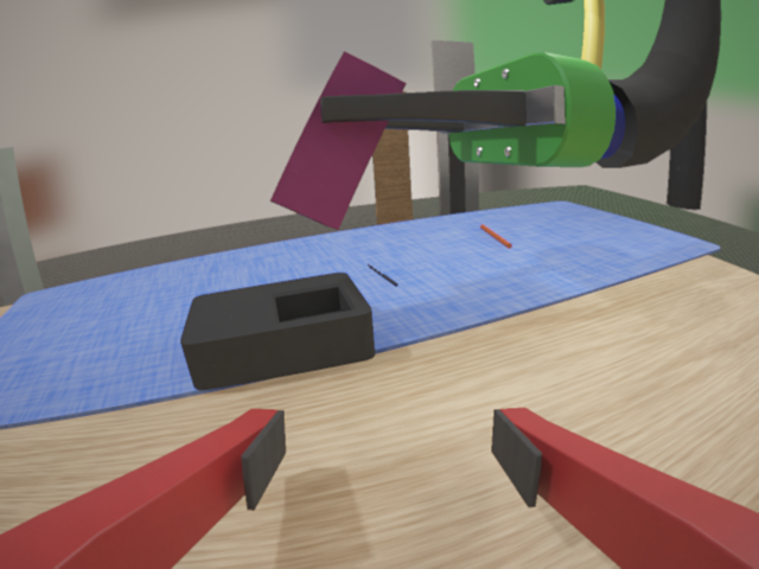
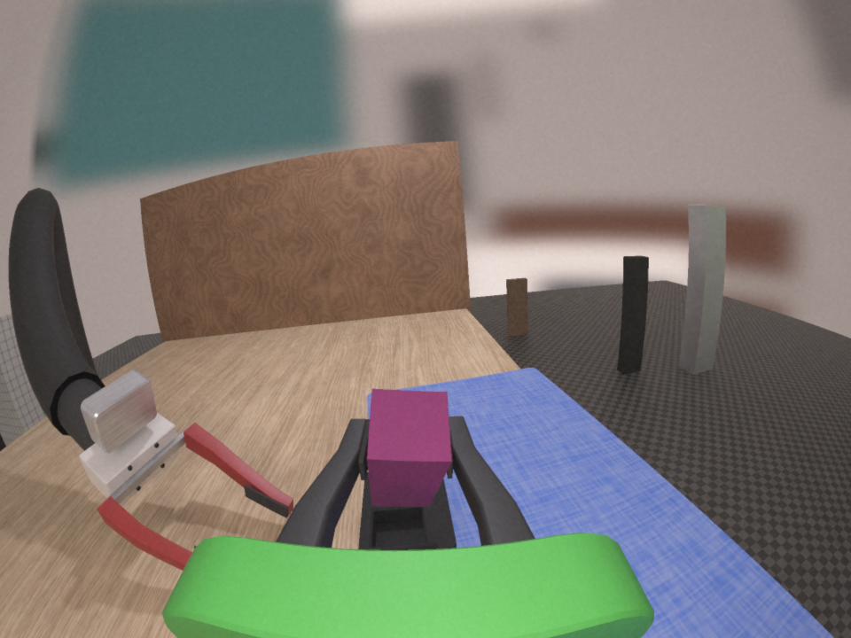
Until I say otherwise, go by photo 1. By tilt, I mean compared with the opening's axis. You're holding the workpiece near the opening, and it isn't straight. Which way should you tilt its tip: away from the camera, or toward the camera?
away
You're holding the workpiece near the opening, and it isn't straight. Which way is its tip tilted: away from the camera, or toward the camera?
toward
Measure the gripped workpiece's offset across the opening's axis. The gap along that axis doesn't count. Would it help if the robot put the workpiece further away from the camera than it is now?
No
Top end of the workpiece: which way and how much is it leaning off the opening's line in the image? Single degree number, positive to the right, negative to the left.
31°
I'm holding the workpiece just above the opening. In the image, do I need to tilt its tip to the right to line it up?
Yes
